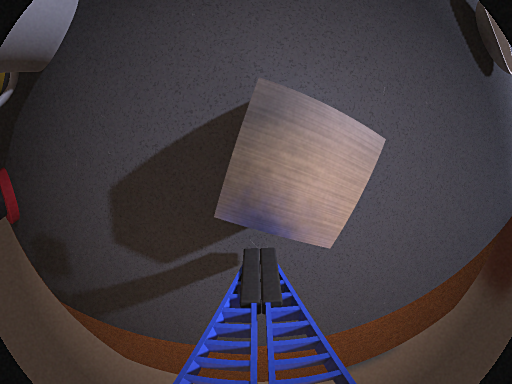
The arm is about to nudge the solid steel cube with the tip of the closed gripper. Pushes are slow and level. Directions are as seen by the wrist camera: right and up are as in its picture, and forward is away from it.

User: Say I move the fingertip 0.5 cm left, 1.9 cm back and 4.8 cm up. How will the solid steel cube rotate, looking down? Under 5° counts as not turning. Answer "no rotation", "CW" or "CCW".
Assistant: CW

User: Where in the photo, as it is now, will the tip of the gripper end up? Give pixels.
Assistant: [247, 154]

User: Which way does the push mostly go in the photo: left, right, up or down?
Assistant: up

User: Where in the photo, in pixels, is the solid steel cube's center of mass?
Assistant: [291, 160]

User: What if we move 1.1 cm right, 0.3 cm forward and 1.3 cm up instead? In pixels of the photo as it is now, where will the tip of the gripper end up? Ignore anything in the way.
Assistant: [279, 230]
